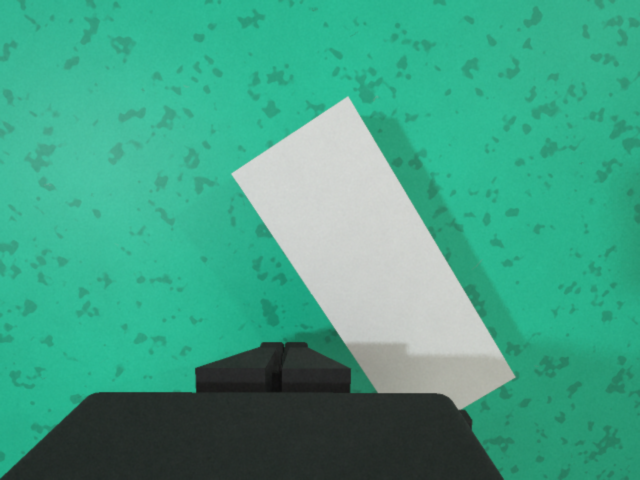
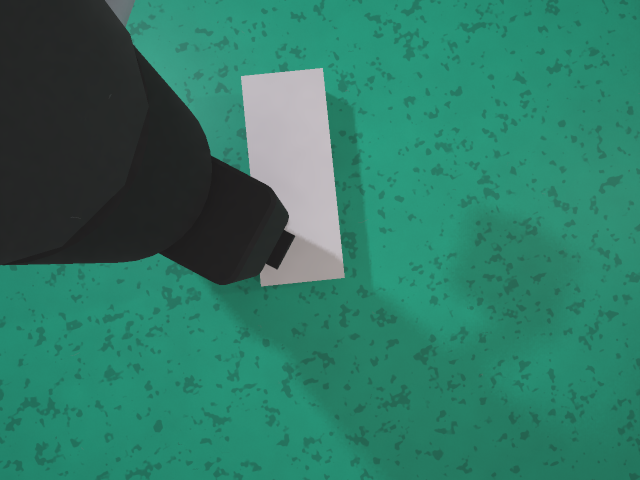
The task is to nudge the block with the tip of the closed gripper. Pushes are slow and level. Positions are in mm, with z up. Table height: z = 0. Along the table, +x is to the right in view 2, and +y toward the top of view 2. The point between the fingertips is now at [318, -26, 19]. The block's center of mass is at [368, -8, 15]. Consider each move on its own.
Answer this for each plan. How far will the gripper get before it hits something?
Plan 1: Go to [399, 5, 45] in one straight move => About 13 mm
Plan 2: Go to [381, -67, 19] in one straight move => About 15 mm
